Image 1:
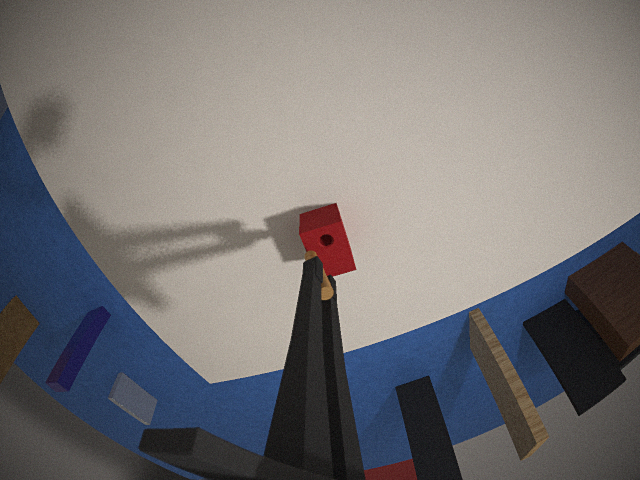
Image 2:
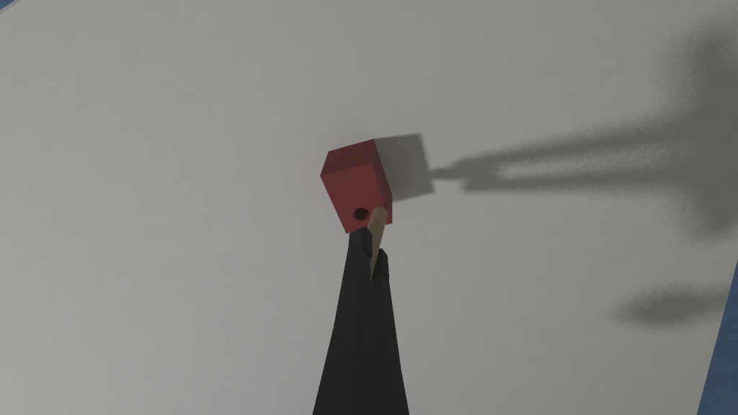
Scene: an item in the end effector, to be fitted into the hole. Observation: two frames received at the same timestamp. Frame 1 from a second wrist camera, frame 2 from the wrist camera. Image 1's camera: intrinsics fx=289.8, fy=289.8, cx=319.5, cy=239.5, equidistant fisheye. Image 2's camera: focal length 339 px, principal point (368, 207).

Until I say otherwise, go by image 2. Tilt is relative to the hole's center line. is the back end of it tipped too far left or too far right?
left

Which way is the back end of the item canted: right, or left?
It's canted left.

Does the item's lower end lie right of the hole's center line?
Yes

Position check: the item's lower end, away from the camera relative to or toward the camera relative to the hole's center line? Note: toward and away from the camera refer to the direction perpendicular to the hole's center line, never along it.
Toward

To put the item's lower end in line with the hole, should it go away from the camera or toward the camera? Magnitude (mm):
Away, 8 mm

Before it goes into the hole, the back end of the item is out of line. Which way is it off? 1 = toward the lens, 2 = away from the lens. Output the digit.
2

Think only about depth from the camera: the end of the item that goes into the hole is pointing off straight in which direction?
Toward the camera

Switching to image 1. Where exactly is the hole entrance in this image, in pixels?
(326, 240)

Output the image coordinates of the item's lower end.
(310, 256)

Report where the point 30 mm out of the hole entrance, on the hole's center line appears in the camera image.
(329, 266)

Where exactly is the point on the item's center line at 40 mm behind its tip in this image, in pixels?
(323, 288)

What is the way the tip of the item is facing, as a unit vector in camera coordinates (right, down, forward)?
[-0.21, -0.39, 0.90]

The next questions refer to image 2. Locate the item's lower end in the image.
(380, 212)

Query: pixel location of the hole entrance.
(362, 214)

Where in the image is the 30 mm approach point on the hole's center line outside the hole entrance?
(358, 249)

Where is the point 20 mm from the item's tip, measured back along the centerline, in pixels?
(373, 239)

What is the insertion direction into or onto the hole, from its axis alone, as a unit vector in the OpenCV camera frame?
[0.05, -0.57, 0.82]

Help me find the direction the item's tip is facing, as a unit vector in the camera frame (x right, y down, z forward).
[0.21, -0.65, 0.73]

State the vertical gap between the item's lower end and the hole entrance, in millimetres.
8 mm

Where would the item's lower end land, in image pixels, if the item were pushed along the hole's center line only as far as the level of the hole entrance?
(380, 205)

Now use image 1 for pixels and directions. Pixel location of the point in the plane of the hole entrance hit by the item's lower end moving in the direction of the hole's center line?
(310, 250)

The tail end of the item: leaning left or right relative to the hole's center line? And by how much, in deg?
Right, 10°

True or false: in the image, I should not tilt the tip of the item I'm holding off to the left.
True
